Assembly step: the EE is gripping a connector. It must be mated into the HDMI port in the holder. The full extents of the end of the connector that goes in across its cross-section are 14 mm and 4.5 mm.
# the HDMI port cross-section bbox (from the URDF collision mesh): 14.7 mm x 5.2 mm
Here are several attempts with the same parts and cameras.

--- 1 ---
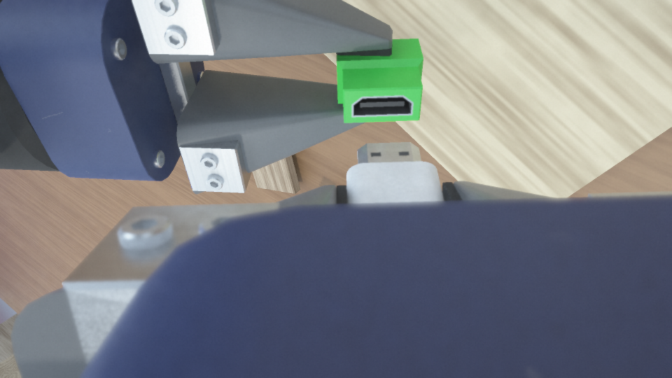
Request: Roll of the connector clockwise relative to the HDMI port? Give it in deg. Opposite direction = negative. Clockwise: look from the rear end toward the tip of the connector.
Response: 0.0
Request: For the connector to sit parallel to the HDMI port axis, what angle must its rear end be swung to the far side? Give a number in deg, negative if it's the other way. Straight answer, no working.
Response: 0.0
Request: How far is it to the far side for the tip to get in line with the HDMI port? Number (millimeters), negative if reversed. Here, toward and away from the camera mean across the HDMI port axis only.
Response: 0
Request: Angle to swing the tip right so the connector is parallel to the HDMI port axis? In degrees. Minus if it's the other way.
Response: 0.0
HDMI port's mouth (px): [382, 106]
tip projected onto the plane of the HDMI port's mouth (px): [382, 106]

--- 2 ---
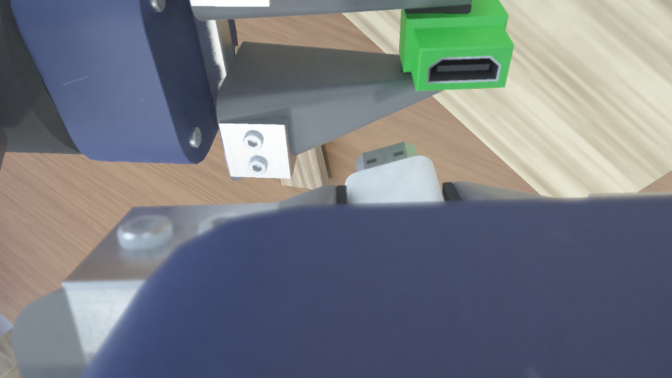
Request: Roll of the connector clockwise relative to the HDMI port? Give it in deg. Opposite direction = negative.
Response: -15.8
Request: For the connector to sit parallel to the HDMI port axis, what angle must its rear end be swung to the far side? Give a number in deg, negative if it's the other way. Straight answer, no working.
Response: +3.1
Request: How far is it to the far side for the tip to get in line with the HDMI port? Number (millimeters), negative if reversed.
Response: -12
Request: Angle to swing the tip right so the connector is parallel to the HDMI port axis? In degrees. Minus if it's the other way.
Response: +1.9
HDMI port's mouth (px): [463, 69]
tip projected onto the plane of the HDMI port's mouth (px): [383, 138]

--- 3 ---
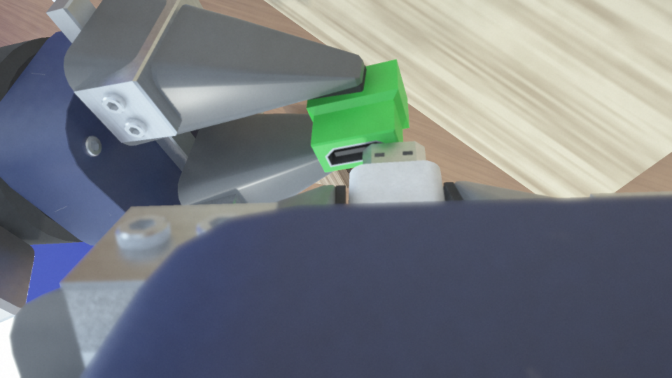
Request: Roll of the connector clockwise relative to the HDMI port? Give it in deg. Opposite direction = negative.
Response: +10.1
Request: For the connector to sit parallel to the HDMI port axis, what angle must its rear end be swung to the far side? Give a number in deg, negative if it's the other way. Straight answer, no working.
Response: +8.2
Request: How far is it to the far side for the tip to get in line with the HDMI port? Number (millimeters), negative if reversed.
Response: +2
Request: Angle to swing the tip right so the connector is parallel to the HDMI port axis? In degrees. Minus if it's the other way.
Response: -0.1
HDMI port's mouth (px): [357, 152]
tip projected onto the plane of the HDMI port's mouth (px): [393, 148]
